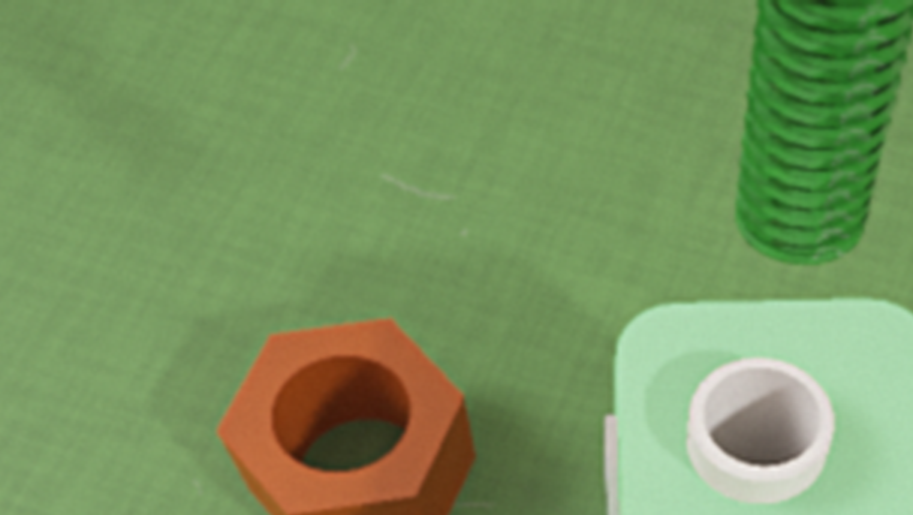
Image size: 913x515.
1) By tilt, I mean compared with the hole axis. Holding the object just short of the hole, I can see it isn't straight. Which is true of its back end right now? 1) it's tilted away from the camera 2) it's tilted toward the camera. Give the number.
1
